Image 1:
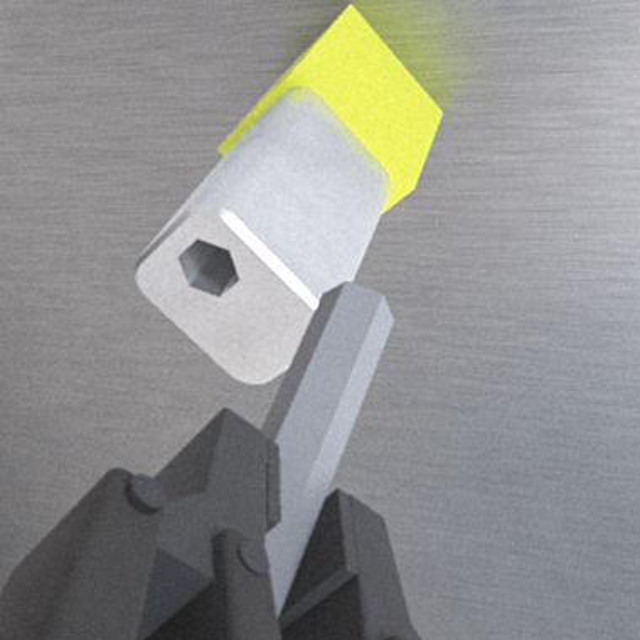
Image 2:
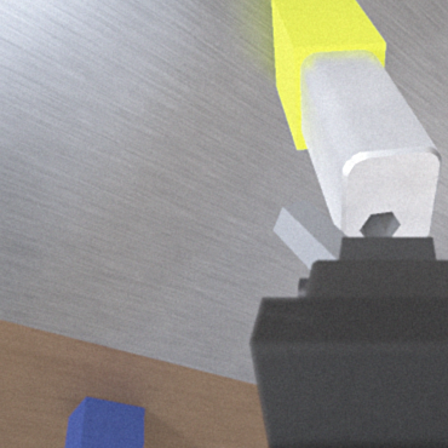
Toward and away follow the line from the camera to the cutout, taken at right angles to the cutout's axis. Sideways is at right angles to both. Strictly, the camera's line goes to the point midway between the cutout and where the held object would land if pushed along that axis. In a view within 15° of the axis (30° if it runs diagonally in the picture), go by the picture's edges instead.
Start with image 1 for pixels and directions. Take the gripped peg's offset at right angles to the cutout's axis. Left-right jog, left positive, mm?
29 mm
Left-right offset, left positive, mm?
-29 mm
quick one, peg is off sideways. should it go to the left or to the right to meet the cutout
to the left
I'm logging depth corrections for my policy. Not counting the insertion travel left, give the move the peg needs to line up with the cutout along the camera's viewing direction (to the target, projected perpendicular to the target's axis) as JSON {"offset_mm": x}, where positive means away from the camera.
{"offset_mm": 22}
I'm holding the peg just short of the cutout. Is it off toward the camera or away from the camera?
It's off toward the camera.
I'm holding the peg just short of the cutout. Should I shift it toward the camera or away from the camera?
I should shift it away from the camera.
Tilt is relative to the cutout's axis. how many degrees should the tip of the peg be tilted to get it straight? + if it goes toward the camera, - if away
-19°
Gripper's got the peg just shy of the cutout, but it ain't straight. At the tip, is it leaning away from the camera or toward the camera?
Toward
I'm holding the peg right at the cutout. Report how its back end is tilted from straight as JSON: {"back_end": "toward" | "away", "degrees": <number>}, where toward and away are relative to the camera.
{"back_end": "away", "degrees": 19}
